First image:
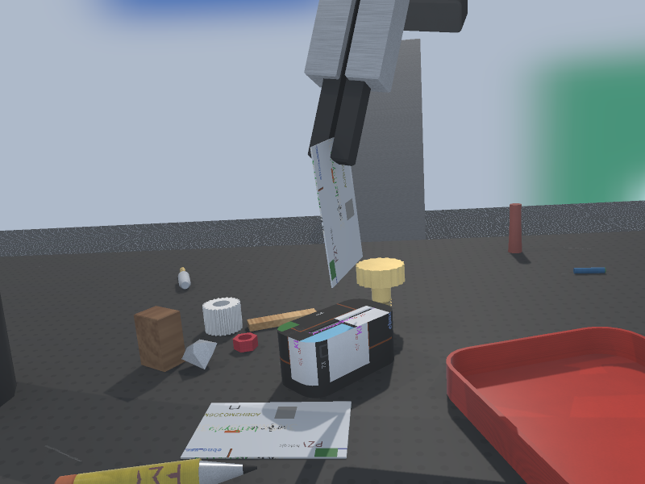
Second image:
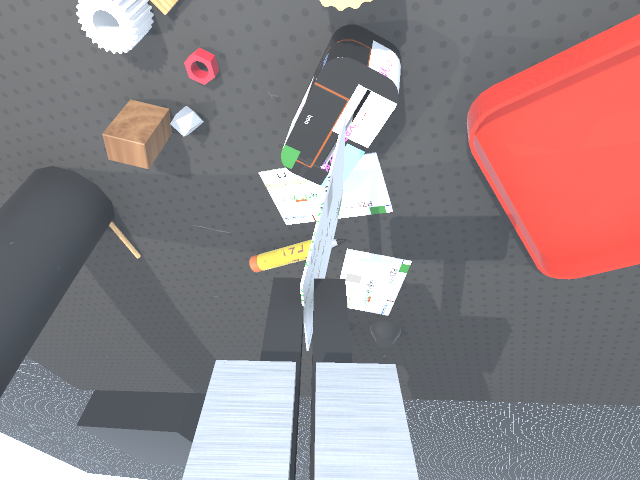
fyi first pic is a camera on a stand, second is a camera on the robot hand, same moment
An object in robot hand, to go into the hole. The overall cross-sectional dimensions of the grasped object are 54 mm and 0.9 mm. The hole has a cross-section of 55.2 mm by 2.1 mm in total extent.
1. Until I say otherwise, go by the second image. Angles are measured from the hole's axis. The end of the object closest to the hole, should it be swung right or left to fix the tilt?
It should be swung left.
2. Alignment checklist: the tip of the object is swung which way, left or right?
right
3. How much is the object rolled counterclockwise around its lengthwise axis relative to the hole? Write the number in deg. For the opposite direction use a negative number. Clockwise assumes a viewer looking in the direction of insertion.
24
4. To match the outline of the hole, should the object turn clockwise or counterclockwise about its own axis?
Clockwise
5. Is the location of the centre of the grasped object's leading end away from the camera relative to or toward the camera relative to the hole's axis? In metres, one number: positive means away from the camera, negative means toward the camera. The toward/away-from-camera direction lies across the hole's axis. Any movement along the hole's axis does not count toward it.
-0.0061
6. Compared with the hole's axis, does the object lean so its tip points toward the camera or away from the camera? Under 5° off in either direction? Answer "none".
Toward
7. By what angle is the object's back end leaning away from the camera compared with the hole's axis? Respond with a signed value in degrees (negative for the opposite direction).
6
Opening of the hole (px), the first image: [343, 319]
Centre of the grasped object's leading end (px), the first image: [348, 271]
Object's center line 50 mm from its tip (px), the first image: [337, 196]
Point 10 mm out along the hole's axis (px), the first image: [342, 305]
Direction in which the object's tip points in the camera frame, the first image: [0.15, 0.94, 0.30]
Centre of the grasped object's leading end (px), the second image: [343, 160]
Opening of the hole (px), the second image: [344, 132]
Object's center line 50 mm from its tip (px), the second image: [323, 244]
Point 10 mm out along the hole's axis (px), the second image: [342, 143]
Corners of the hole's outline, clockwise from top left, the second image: [367, 90], [370, 92], [325, 167], [321, 166]
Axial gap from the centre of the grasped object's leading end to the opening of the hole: 0.0312 m
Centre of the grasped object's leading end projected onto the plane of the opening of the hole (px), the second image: [350, 123]
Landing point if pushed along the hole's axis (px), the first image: [350, 316]
